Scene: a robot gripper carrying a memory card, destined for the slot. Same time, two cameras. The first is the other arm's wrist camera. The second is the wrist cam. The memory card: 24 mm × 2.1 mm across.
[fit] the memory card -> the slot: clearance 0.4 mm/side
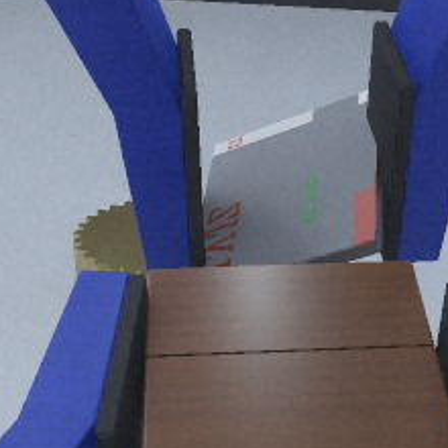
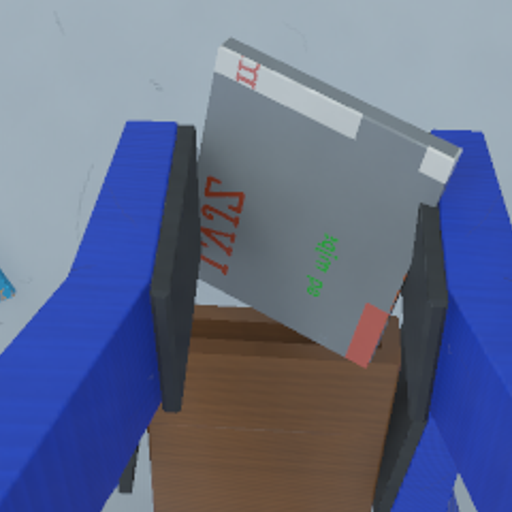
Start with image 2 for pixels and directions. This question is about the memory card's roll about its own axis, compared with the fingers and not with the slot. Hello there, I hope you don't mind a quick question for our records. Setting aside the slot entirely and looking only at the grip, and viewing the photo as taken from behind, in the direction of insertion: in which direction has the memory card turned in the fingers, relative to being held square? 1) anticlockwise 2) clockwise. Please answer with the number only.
2

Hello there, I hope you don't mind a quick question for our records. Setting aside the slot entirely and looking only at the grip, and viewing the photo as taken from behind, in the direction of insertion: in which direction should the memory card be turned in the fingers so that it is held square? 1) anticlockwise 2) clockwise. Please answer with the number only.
1
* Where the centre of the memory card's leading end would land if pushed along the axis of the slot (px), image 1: (281, 293)
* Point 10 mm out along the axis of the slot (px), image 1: (274, 237)
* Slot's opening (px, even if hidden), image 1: (280, 290)
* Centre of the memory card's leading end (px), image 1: (279, 276)
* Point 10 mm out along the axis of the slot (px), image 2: (276, 272)

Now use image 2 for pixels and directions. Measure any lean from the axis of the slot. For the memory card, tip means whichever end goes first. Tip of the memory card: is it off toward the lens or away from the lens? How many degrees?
Away from the lens, 2.5°

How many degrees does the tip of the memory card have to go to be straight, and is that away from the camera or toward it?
2.5°, toward the camera
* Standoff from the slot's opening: 3 mm
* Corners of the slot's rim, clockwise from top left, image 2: (165, 316), (380, 329), (381, 348), (162, 336)
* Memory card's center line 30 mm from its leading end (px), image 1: (296, 130)
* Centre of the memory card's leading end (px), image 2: (274, 312)

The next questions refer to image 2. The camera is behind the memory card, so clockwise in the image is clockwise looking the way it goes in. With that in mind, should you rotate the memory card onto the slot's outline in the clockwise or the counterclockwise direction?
Rotate it in the counterclockwise direction.
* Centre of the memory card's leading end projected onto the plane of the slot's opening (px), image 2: (273, 330)
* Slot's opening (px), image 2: (272, 332)

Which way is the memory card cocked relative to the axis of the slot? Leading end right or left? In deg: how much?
Left, 8.3 deg
